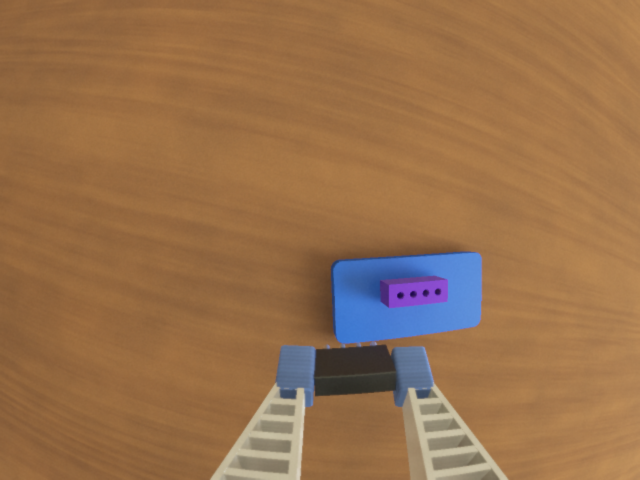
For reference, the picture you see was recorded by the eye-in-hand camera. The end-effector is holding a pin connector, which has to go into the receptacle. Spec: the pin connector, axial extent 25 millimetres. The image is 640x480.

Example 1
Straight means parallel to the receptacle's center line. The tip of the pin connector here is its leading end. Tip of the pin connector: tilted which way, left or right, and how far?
7° to the right
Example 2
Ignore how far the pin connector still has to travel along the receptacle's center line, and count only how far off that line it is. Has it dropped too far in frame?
Yes
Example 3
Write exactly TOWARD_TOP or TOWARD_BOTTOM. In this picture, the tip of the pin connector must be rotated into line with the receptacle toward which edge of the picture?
TOWARD_BOTTOM
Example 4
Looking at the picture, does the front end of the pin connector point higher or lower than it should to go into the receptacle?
higher
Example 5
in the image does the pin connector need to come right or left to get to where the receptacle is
right
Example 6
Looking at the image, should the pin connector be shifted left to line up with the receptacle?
No
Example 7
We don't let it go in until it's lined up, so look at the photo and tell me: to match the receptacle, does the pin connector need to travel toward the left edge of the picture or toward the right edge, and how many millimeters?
Toward the right edge, 29 mm
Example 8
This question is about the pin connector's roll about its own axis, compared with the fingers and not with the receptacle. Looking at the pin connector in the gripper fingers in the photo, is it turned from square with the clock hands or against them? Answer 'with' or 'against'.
against
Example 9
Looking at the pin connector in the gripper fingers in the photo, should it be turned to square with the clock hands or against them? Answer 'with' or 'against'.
with
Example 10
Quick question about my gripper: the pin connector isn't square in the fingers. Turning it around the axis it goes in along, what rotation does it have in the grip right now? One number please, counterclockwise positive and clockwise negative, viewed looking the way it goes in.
5°
